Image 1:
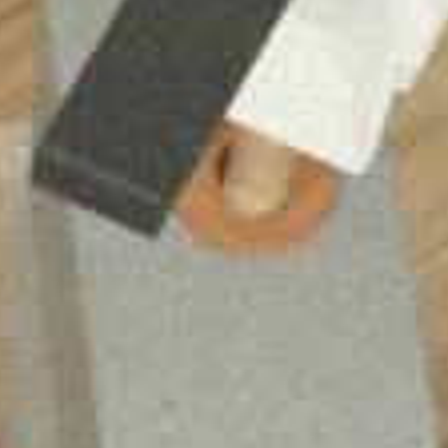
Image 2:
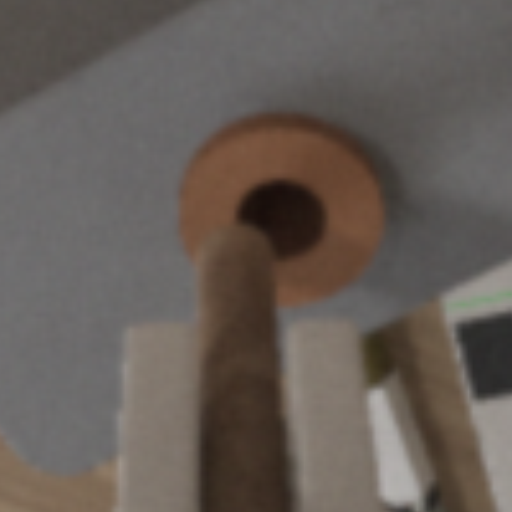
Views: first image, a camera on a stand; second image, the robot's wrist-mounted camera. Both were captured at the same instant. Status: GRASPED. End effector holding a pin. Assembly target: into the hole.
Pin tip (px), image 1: (254, 190)
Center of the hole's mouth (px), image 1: (251, 170)
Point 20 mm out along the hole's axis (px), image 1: (267, 63)
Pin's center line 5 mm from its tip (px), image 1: (261, 163)
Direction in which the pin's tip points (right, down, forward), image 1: [-0.06, 0.46, 0.89]
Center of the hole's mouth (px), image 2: (280, 220)
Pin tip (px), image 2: (235, 255)
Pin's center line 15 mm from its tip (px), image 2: (240, 374)
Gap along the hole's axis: 3 mm
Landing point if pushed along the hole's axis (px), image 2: (236, 238)
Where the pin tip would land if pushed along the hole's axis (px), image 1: (252, 204)
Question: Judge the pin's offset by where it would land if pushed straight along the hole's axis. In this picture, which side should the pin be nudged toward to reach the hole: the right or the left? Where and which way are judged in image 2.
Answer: It should be nudged toward the right.
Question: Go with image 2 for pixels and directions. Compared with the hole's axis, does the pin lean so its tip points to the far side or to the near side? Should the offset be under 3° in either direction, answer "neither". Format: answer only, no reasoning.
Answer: neither
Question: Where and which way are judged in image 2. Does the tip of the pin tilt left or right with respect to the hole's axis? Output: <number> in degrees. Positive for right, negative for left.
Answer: -3
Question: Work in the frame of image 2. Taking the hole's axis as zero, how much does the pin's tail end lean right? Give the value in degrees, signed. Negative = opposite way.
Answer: 3
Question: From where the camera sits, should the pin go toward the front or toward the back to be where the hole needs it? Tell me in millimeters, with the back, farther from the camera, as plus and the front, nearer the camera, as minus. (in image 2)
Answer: -2 mm
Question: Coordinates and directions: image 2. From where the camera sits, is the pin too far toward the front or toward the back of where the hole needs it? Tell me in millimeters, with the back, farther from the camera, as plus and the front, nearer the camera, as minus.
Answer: +2 mm
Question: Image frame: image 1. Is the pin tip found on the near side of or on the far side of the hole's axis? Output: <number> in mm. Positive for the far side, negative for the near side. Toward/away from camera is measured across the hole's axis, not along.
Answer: -4
